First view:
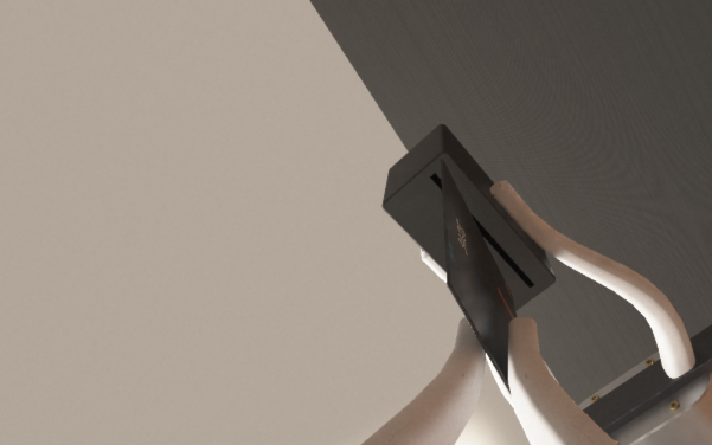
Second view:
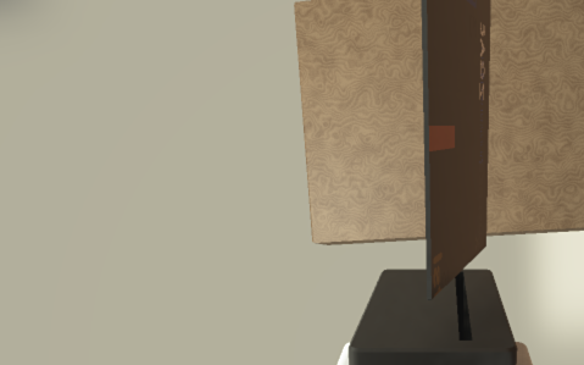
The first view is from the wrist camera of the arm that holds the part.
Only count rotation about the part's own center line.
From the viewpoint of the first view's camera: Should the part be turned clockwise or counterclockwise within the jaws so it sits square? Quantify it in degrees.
Clockwise, 25°
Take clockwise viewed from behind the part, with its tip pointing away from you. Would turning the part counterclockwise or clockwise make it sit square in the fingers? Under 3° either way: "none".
Clockwise
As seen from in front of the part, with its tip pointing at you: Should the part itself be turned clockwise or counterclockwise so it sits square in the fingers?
Counterclockwise
